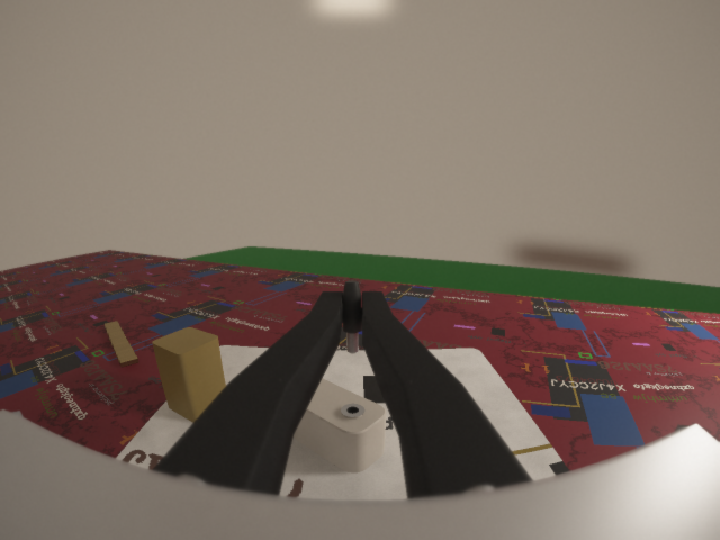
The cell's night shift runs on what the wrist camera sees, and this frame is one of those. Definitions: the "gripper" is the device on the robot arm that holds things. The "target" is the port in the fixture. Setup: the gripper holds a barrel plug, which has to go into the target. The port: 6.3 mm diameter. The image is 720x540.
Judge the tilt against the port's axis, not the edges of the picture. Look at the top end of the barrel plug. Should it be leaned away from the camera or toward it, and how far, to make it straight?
Toward the camera, 5 degrees
